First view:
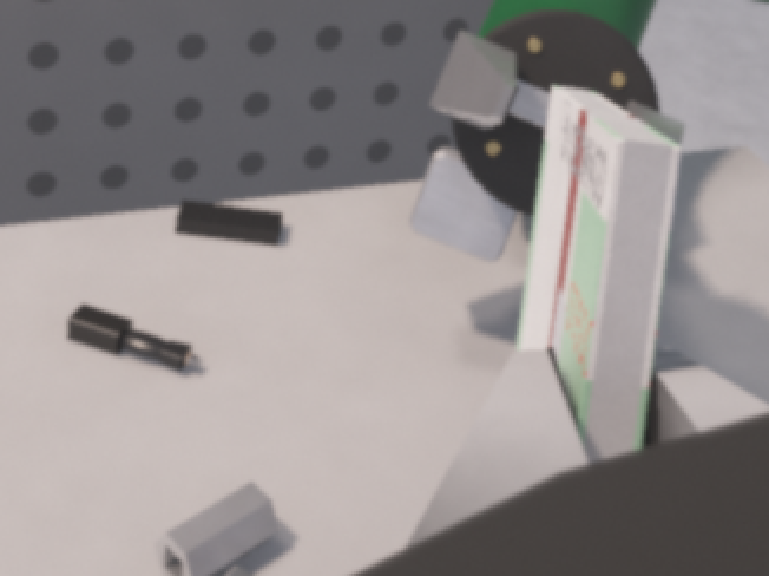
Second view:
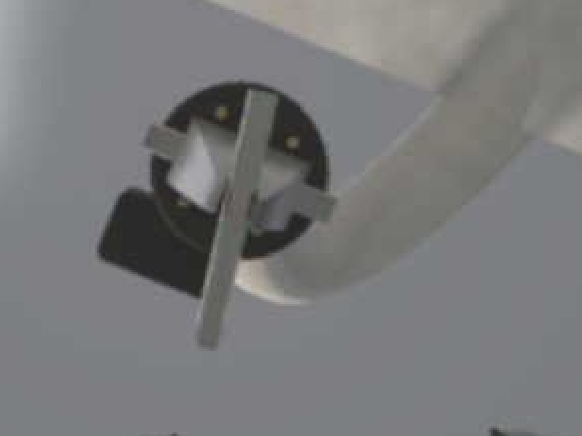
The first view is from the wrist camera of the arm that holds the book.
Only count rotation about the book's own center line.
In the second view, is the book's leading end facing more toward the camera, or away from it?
toward
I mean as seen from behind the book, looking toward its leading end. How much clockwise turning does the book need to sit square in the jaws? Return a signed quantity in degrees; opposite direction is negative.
-9
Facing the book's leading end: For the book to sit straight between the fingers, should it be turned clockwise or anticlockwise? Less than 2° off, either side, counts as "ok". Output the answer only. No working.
clockwise
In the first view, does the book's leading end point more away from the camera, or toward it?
away
